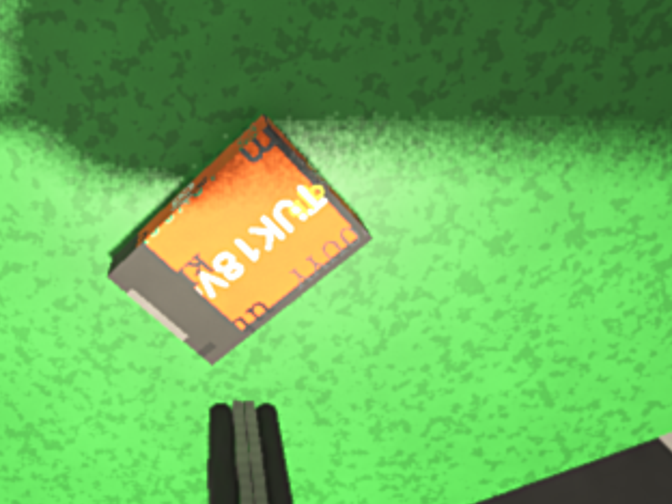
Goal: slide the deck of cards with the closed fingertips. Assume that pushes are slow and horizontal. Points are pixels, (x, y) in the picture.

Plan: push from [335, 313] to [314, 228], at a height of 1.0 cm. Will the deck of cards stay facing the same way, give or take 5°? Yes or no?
No
